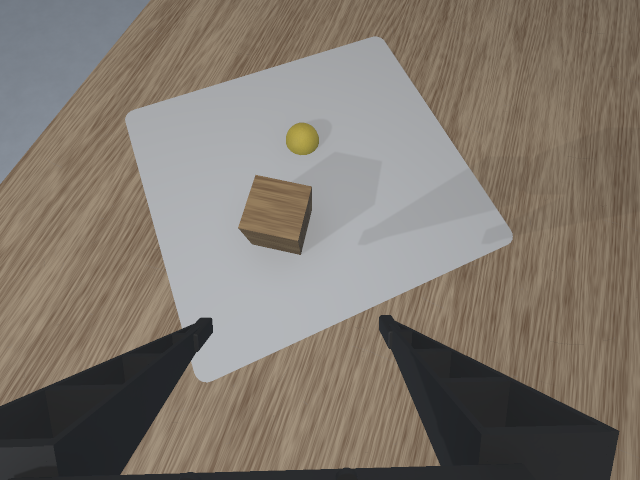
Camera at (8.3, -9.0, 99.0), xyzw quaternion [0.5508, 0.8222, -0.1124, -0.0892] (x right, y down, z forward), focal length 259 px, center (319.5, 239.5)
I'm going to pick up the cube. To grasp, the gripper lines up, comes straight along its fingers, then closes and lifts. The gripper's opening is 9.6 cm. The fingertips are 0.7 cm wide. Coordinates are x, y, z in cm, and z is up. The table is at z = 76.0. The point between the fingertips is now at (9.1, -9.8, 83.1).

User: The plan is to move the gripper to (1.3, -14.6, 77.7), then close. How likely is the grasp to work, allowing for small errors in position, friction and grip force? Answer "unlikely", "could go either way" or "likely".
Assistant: likely

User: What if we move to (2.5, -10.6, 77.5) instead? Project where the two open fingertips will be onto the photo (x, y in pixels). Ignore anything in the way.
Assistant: (266, 244) and (378, 243)
